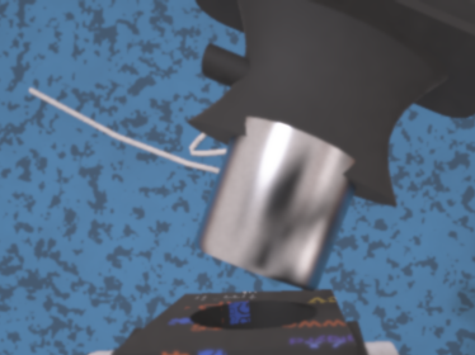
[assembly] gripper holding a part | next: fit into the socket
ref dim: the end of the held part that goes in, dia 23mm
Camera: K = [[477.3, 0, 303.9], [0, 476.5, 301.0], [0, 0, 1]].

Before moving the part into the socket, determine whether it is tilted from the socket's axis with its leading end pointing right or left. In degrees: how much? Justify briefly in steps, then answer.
Leading end at [255, 268]
30 mm back along its center line: [316, 104]
If it were straight, that would be at [246, 86]
The difference has a component of 70.7 px right
At about 5.99 px/mm, that's 70.7 / 5.99 = 11.8 mm
Its back end leans asin(11.8 / 30) = 23° that way, so its leading end points left
So: Left, 23°
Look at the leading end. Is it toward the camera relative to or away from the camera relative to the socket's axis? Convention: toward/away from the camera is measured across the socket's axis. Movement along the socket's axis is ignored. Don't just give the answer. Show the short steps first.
Leading end at [255, 268], socket at [254, 313]
Gap along the axis ≈ 8.4 mm
Pushed straight in, it lands at [257, 315]
Its miss has a component of 2.3 px toward the camera
Scale that way ≈ 1.22 px/mm
Offset = 2.3 / 1.22 = 1.9 mm
So: Toward
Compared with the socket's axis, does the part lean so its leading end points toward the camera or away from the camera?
Toward
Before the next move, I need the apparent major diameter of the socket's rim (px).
129 px
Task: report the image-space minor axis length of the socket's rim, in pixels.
28 px
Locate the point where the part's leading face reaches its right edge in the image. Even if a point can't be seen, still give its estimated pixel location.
[312, 290]
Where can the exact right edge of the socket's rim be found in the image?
[317, 309]
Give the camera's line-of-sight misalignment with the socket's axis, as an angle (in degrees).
77°
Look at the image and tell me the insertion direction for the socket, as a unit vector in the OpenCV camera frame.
[0.03, 0.98, 0.20]
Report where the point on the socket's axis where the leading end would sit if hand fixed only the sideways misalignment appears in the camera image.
[252, 267]
